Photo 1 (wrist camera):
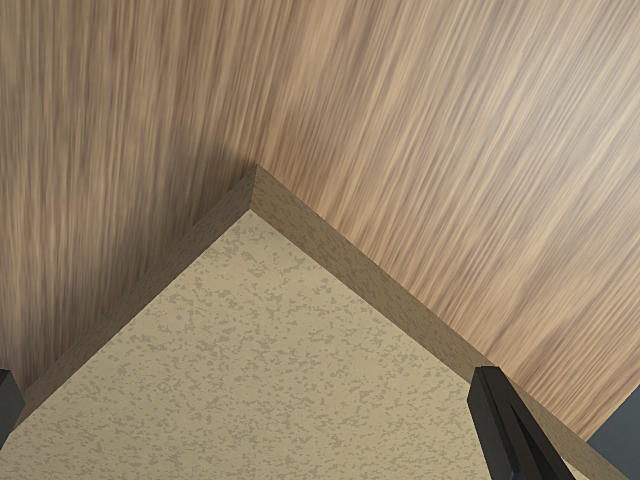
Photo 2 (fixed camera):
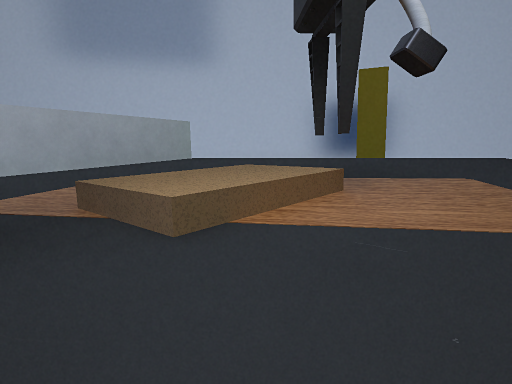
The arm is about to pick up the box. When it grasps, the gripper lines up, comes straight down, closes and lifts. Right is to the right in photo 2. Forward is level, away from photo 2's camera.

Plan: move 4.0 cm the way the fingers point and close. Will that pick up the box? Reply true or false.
false
